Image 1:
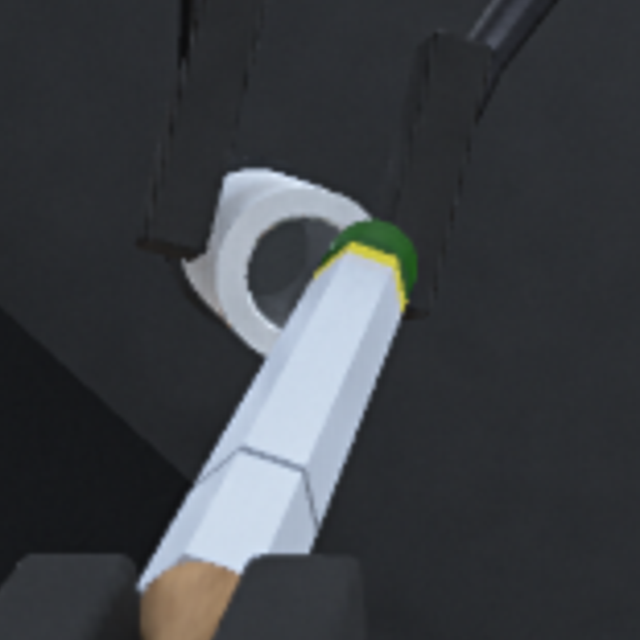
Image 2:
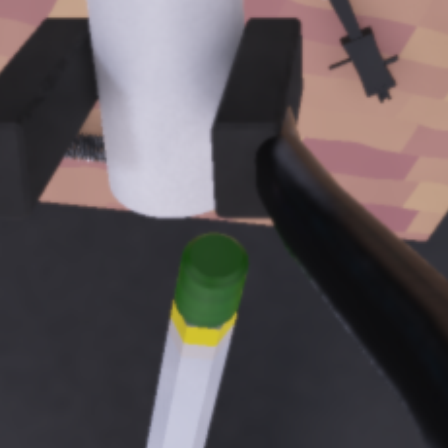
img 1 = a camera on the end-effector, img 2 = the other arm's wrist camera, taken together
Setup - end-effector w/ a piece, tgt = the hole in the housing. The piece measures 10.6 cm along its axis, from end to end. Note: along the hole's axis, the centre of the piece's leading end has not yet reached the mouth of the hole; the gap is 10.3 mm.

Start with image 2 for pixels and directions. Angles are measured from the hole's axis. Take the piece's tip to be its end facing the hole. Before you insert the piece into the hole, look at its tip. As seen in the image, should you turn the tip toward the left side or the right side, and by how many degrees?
The left side, 10 degrees

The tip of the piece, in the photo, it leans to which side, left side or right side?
right

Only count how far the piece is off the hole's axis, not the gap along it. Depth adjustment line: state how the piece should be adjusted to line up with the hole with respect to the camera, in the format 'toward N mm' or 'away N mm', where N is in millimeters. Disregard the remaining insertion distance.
away 4.4 mm

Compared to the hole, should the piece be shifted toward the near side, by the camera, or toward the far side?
Toward the far side, 4.4 mm.

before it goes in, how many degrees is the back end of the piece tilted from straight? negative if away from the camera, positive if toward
-14°
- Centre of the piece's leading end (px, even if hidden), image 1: (373, 261)
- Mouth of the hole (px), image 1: (306, 277)
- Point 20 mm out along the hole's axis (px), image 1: (334, 295)
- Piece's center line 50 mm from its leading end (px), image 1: (304, 407)
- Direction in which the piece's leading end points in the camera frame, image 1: [0.00, -0.33, 0.94]
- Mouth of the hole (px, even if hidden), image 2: (181, 171)
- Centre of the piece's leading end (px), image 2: (216, 255)
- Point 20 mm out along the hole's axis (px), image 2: (191, 293)
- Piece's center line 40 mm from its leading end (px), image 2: (182, 416)
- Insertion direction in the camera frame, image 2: [0.01, -0.89, -0.45]
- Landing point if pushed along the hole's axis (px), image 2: (211, 190)
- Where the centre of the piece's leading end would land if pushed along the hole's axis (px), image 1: (357, 253)

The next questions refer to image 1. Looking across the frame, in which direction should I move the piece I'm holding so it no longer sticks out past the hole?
To the left.

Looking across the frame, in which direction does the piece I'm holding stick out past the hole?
To the right.
